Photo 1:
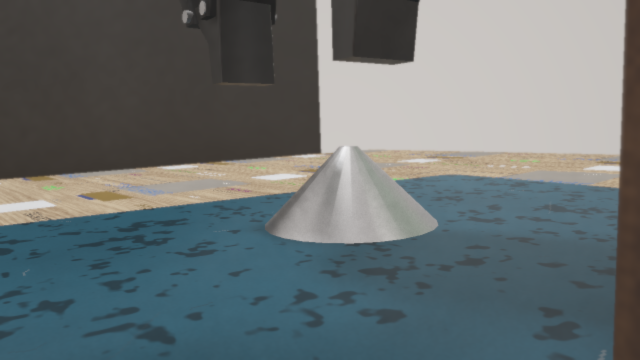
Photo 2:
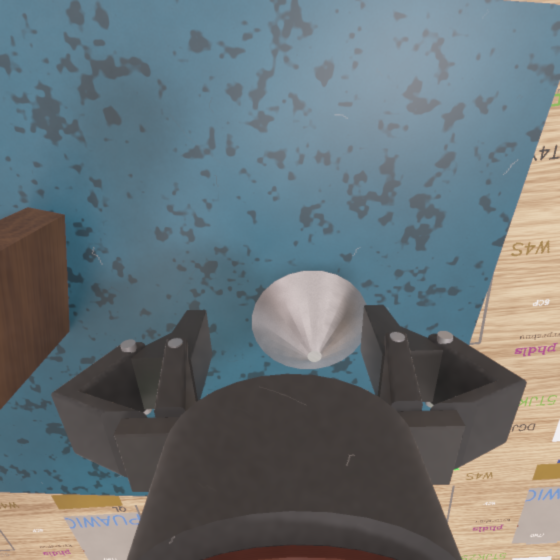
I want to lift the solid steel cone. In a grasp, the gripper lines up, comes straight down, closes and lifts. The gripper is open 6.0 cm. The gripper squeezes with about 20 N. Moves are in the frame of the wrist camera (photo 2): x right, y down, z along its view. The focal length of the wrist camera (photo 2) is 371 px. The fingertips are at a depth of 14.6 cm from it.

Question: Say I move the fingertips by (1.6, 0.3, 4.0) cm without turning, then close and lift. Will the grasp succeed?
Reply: No

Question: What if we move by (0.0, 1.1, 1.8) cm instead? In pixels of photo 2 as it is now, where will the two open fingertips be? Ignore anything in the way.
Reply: (217, 352) and (352, 349)
